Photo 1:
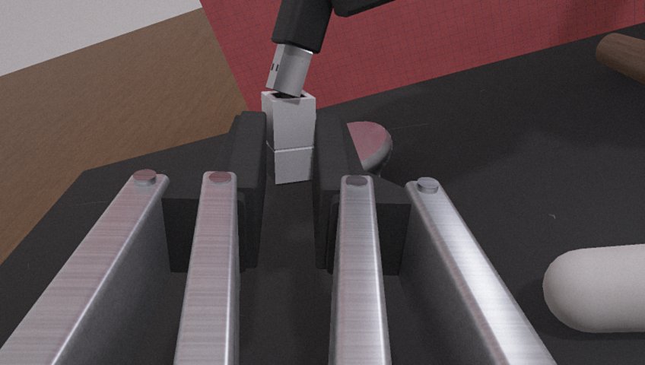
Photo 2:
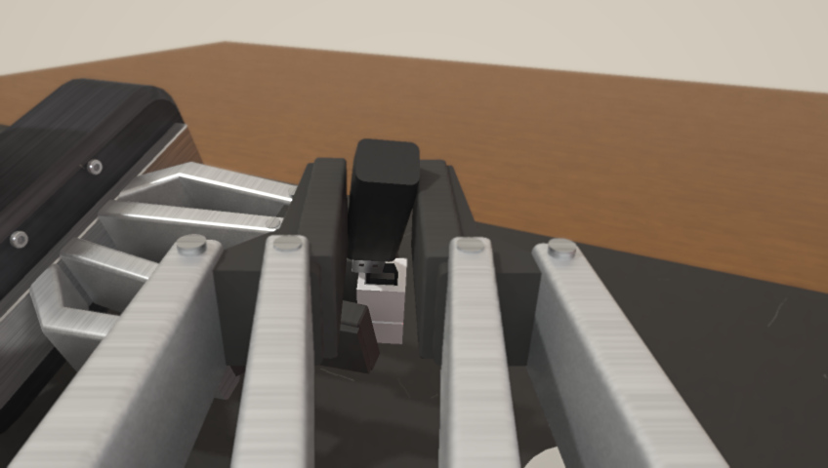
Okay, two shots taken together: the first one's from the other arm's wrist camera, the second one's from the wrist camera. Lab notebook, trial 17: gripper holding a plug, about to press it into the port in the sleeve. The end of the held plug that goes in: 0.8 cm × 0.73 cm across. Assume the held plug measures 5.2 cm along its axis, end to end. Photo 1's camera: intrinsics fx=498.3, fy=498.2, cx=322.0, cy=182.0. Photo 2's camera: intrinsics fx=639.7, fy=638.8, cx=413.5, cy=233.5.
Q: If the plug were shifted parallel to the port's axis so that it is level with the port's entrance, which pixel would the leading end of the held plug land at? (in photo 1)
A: [281, 99]
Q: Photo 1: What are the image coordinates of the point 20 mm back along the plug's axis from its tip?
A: [303, 16]
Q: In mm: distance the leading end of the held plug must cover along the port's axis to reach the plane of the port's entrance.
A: 2 mm
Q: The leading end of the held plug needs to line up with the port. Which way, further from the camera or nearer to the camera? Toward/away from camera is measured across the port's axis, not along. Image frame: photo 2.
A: Nearer
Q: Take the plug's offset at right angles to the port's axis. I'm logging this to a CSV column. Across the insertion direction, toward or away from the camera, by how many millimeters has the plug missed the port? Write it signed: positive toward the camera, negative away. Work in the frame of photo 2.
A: -3
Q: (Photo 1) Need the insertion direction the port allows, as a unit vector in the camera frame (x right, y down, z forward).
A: [0.00, 0.92, 0.38]
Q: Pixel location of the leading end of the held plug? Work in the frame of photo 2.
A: [367, 260]
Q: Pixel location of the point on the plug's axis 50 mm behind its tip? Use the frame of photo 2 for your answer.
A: [387, 167]
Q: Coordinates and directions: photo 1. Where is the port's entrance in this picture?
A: [287, 94]
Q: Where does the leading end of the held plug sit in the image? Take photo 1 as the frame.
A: [281, 92]
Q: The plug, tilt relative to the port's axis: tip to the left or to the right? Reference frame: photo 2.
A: Left
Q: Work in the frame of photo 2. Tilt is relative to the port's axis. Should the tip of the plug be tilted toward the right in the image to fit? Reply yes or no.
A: yes
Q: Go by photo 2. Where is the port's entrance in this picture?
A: [382, 273]
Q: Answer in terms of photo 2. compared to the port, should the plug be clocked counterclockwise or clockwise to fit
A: clockwise
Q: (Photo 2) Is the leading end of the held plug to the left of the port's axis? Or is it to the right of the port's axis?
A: Left
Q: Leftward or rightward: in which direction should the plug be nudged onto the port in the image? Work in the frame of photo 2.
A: Rightward
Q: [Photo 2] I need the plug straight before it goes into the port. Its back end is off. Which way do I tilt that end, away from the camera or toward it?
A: Away from the camera.
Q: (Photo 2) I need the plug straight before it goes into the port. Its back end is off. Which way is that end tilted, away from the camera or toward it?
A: Toward the camera.
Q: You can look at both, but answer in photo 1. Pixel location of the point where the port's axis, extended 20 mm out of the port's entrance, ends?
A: [285, 17]
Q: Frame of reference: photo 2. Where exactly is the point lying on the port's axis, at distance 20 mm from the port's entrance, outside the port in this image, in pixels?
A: [383, 219]
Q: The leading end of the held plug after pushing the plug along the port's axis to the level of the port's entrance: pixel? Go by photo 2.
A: [367, 264]
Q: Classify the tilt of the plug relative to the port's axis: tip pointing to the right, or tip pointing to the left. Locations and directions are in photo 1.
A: Left
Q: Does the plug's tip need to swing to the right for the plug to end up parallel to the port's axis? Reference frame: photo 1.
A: Yes
